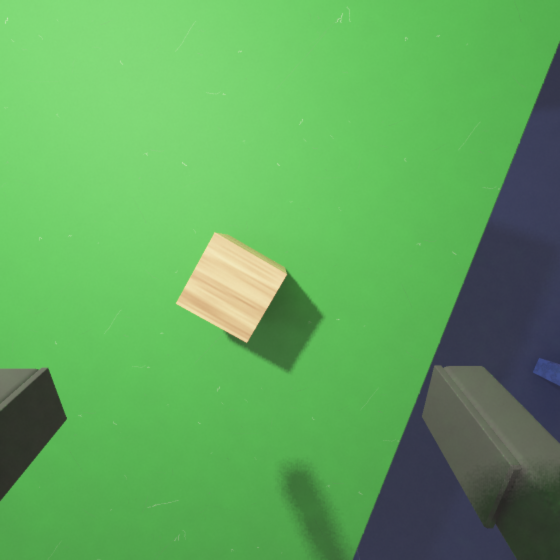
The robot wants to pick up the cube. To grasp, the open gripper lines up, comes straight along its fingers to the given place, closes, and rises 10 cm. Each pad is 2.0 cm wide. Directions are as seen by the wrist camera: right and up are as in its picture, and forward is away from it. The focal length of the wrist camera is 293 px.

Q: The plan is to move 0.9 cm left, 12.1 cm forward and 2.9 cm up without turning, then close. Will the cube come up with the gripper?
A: Yes.
